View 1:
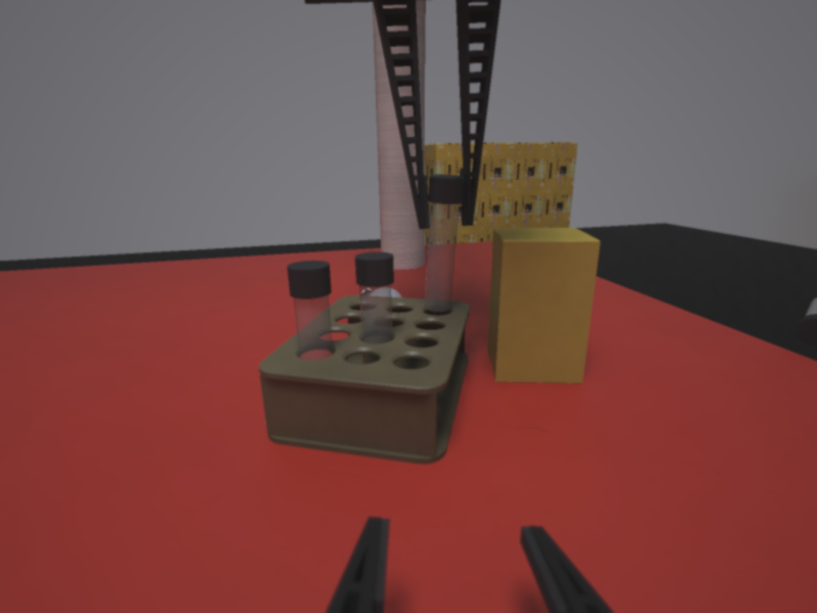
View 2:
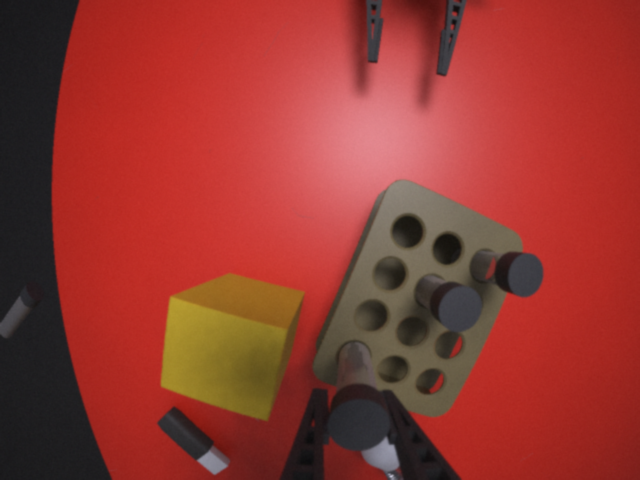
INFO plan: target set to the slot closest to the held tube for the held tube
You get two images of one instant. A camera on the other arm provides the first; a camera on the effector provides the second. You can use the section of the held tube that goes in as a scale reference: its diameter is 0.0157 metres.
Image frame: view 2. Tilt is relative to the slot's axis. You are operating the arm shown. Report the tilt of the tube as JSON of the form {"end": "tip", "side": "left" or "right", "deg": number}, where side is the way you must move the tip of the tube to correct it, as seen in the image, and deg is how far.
{"end": "tip", "side": "left", "deg": 2}

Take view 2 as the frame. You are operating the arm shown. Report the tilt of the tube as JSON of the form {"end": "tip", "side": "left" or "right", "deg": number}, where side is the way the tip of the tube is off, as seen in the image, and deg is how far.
{"end": "tip", "side": "right", "deg": 2}

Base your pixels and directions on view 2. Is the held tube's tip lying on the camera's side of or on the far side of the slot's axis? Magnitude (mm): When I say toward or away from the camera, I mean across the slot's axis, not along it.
Camera's side, 1 mm

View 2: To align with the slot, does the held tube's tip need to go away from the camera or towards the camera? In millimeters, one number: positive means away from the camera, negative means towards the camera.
1

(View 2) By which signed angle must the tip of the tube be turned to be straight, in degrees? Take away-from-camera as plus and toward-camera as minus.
-5°

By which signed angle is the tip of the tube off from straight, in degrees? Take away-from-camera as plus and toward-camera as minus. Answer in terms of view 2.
+5°
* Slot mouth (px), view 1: (437, 310)
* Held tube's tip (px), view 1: (437, 308)
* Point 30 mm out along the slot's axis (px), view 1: (437, 261)
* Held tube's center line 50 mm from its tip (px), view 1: (443, 225)
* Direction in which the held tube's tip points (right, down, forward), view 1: [-0.04, 0.92, 0.38]
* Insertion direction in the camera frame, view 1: [0.01, 0.95, 0.32]
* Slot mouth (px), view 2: (353, 356)
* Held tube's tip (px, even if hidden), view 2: (354, 356)
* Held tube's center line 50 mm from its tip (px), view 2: (356, 393)
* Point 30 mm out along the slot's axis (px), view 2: (357, 380)
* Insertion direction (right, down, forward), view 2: [0.04, -0.02, 1.00]
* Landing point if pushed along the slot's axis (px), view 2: (354, 355)
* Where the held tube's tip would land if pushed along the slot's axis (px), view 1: (437, 310)
